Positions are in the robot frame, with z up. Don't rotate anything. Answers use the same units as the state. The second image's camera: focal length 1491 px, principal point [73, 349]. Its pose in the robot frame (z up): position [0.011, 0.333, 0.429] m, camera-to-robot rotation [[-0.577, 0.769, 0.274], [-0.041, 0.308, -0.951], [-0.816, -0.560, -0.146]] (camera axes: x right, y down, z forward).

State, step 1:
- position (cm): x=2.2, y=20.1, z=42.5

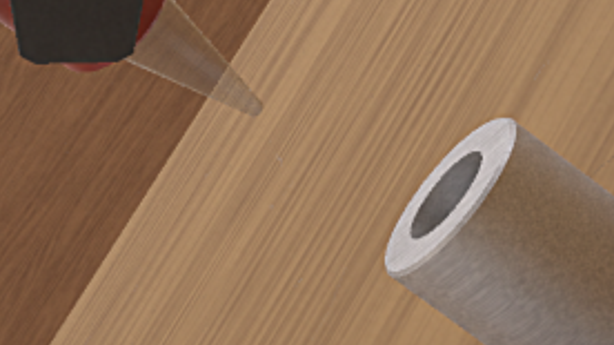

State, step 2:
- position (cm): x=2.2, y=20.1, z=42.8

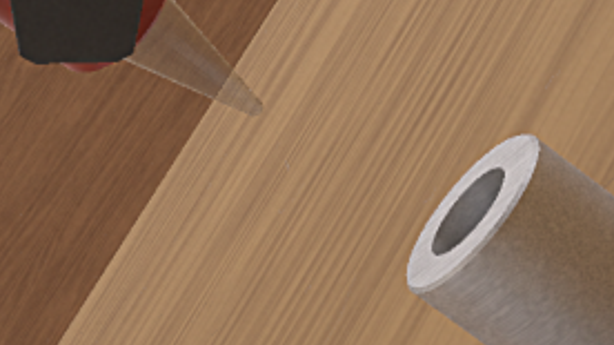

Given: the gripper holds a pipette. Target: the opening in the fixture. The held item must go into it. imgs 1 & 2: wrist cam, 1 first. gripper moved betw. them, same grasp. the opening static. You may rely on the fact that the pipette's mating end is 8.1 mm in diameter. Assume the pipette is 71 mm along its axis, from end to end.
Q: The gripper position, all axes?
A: x=2.2, y=20.1, z=42.8

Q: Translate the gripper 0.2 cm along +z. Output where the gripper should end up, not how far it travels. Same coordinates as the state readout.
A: x=2.2, y=20.1, z=43.0

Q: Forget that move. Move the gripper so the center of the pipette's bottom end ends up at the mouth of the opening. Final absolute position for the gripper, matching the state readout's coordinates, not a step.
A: x=1.8, y=20.3, z=40.6
